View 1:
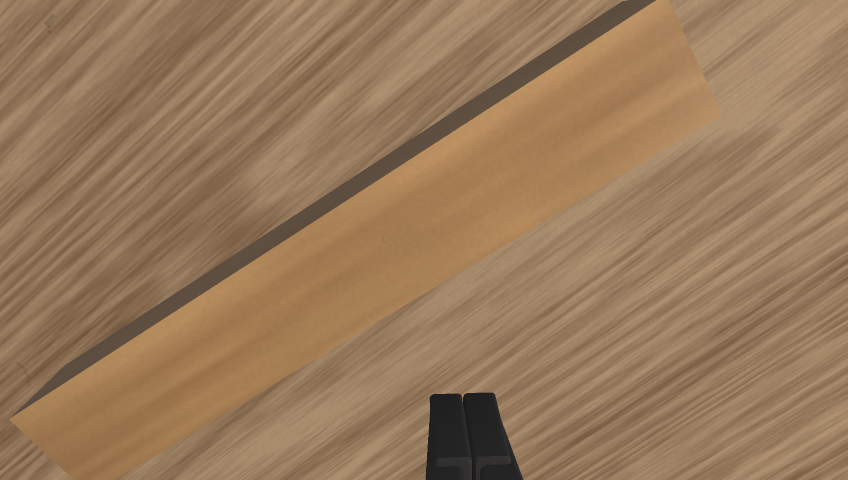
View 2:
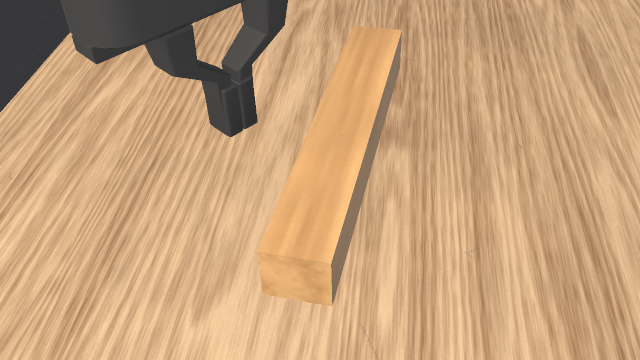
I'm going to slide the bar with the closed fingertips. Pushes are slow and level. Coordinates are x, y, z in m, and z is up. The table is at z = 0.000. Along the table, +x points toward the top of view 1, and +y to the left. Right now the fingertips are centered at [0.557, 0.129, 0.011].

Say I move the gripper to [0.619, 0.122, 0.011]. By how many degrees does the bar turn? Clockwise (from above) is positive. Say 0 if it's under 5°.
-17
